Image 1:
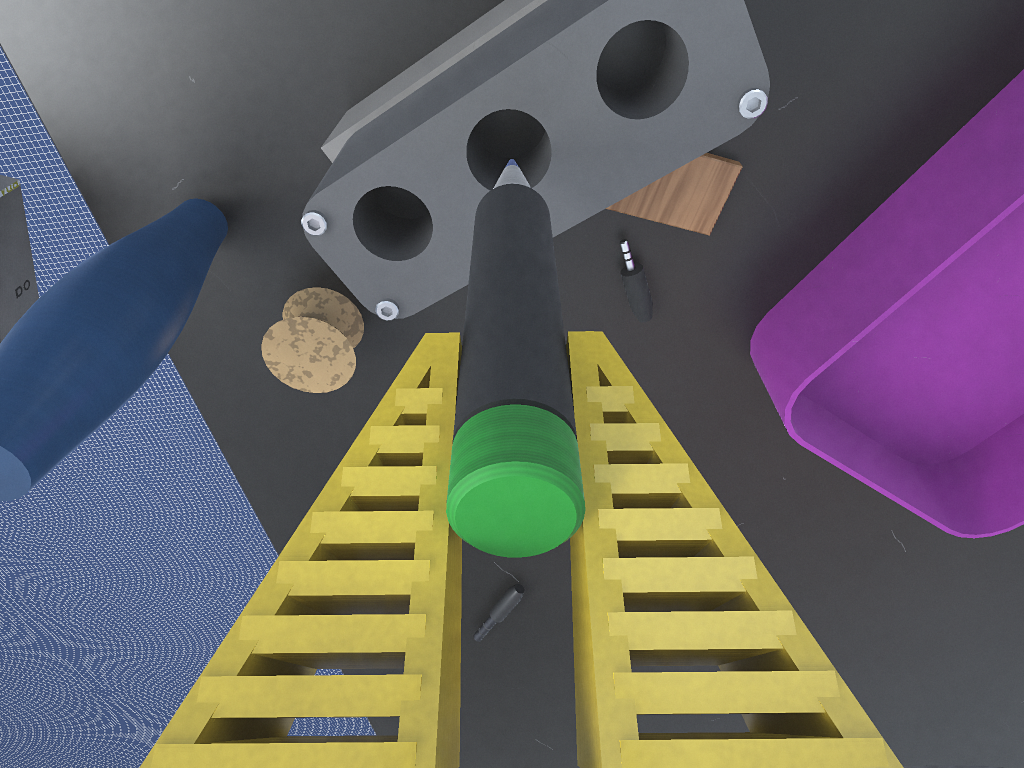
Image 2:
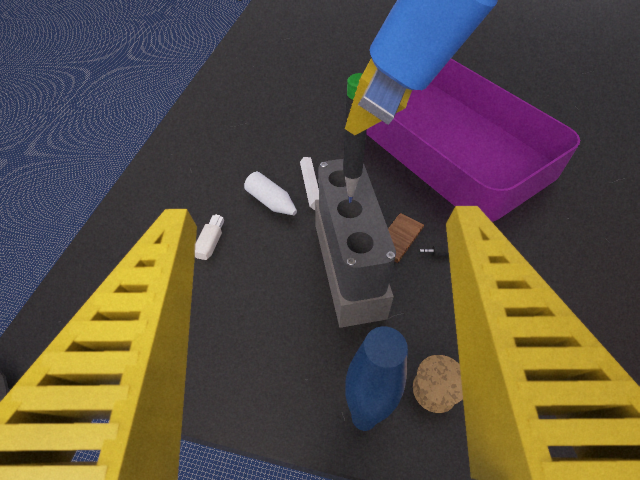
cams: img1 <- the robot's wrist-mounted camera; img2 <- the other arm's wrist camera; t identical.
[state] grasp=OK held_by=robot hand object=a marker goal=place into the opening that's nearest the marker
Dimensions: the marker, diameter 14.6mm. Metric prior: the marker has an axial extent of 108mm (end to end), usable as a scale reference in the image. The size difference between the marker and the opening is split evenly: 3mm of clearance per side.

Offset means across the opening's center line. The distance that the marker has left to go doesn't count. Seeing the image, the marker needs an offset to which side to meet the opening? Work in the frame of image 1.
The left

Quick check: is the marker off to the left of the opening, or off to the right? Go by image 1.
It's off to the right.

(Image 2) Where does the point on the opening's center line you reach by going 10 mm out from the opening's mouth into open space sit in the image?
[350, 200]

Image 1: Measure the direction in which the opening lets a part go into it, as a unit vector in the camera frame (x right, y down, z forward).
[0.00, -0.61, 0.79]

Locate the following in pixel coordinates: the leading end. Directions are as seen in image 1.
[512, 162]

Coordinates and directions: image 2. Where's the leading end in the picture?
[350, 202]

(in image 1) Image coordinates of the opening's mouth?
[508, 153]

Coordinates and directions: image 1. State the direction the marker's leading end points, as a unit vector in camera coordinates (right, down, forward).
[0.00, -0.61, 0.79]

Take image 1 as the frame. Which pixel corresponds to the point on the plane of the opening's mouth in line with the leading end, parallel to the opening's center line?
[512, 152]

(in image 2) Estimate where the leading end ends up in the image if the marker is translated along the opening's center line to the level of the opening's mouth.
[349, 207]

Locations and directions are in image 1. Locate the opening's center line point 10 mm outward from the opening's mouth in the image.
[508, 168]

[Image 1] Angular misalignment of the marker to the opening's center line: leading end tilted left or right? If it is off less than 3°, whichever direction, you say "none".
none

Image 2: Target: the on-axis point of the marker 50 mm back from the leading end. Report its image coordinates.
[353, 154]

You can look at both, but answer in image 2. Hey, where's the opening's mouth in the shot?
[349, 208]

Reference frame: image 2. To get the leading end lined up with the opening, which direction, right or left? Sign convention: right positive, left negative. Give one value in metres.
0.000
